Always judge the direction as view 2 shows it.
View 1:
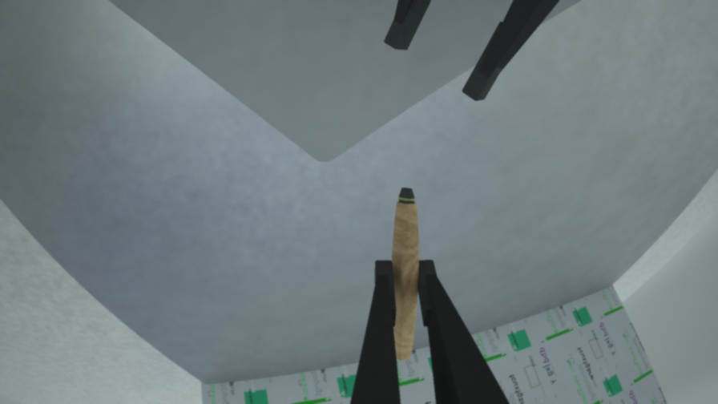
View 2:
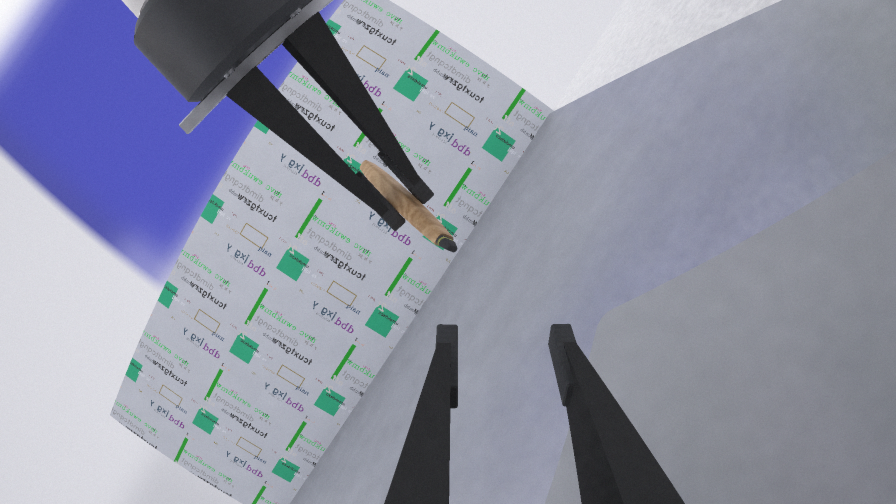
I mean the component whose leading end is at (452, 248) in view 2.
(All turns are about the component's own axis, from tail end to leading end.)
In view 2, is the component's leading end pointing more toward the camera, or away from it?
toward

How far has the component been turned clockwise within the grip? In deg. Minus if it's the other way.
-18
